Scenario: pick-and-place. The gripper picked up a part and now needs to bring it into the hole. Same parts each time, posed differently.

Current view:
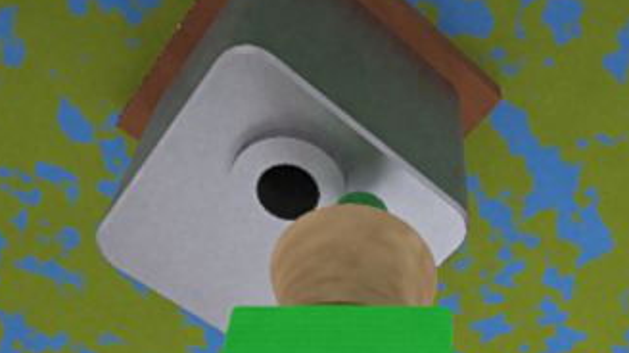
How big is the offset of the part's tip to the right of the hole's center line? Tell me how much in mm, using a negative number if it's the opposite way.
12.0

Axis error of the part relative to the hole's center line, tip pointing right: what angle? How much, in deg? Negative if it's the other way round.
1

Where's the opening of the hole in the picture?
[288, 192]

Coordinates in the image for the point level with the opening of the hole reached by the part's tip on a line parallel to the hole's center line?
[362, 200]

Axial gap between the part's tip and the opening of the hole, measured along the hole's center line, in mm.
4.6 mm

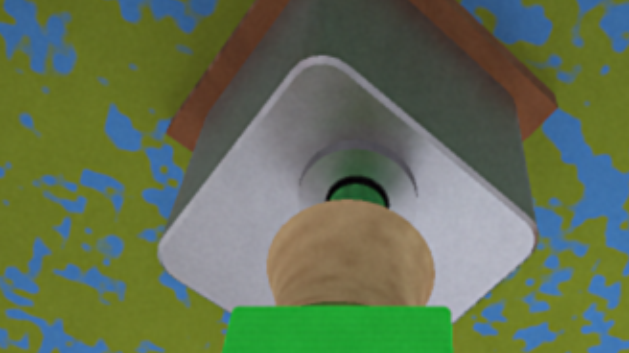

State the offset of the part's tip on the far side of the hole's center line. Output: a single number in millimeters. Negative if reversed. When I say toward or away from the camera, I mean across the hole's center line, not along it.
0.0

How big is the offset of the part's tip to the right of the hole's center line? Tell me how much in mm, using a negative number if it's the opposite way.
0.0

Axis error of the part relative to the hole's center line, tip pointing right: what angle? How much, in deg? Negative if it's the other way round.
0

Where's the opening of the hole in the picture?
[357, 204]

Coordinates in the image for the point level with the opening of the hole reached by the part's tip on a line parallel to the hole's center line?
[357, 204]

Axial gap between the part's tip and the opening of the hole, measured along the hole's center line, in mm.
1.3 mm

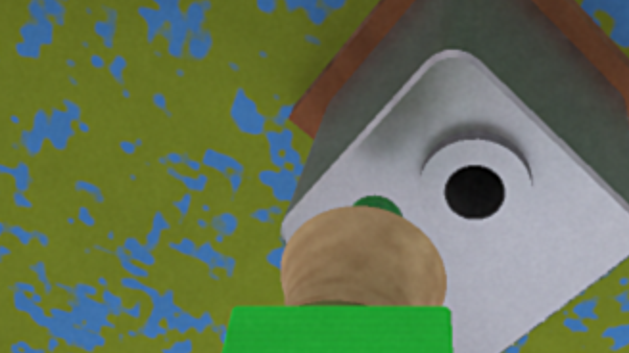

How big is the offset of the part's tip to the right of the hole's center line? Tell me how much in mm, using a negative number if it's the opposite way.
-15.2

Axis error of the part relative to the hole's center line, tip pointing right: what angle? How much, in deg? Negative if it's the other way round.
-2

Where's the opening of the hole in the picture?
[474, 193]

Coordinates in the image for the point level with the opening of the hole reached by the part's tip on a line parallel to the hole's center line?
[384, 185]

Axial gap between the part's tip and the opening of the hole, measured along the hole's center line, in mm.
10.7 mm

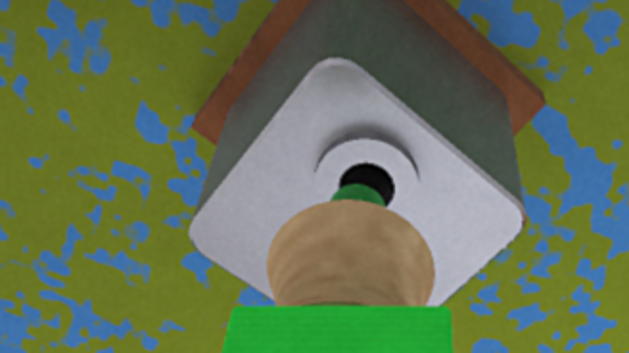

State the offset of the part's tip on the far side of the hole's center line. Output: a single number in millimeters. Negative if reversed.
-8.1

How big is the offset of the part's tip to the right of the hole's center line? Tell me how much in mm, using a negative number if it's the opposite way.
-1.3

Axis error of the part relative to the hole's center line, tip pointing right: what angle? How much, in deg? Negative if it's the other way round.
0

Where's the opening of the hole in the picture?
[366, 188]

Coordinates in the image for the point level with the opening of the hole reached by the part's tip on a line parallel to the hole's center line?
[362, 146]

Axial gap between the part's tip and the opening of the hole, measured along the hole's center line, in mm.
20.6 mm
